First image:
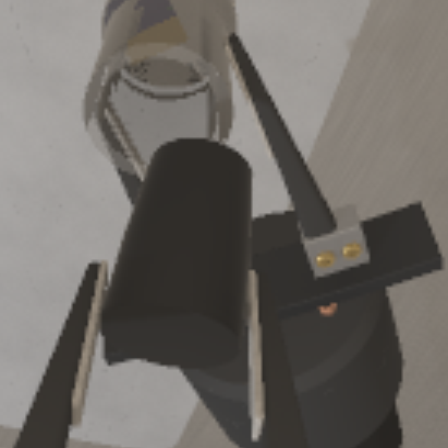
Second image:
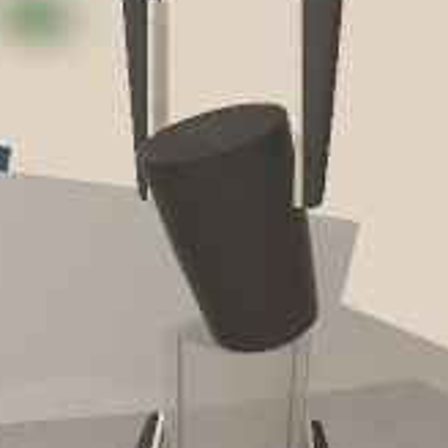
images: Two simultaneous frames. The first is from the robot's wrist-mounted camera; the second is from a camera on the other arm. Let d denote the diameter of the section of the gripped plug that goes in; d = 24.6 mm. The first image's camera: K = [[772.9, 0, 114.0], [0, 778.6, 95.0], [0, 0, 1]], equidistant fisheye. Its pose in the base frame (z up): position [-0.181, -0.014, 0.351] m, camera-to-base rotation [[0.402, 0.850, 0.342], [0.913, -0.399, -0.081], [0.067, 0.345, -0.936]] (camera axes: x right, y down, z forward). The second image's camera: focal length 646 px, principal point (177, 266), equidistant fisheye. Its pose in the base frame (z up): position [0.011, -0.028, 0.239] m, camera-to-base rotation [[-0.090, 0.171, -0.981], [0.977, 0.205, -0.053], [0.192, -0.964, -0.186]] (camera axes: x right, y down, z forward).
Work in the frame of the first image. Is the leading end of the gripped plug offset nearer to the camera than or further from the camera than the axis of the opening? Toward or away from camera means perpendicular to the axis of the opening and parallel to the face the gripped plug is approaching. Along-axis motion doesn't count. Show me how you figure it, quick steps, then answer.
The first image: tip at (201, 171), opening at (157, 114)
The second image: tip at (264, 317), opening at (237, 332)
Let g be the gap along the axis, d the offset away from the first image's camera, and s the offset to the right in the first image
s ≈ 9.8 mm
In the first image it looks 10.4 mm out along the axis: 0.44 g + 0.9 d - 0.06 s = 10.4
In the second image it looks 2.9 mm out along the axis: 0.96 g - 0.24 d - 0.11 s = 2.9
Solving: g = 6.4 mm, d = 9.1 mm
Final answer: Further
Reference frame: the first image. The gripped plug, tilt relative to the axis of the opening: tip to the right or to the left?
Right
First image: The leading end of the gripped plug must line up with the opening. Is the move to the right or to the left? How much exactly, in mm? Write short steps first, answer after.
Tip at (201, 171), opening at (157, 114)
Gap along the axis ≈ 6.4 mm
Pushed straight in, it lands at (201, 156)
Its miss has a component of 46.7 px to the right
Scale that way ≈ 4.77 px/mm
Offset = 46.7 / 4.77 = 9.8 mm
Final answer: Left, 9.8 mm
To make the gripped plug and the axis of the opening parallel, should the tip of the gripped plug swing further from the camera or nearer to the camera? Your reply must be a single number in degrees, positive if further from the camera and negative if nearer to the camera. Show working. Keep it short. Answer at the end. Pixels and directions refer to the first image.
Tip at (201, 171)
30 mm back along its center line: (176, 301)
If it were straight, that would be at (198, 259)
The difference has a component of 52.7 px further from the camera
At about 4.44 px/mm, that's 52.7 / 4.44 = 11.9 mm
Its rear end leans asin(11.9 / 30) = 23° that way, so its tip points nearer to the camera
Final answer: 23
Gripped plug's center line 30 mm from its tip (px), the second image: (223, 172)
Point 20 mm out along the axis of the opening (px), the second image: (239, 237)
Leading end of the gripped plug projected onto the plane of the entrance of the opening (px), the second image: (263, 350)
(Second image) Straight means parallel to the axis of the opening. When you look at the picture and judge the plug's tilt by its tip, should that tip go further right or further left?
The tip should go further left.
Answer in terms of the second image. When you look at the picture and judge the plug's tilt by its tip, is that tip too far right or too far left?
The tip is too far right.
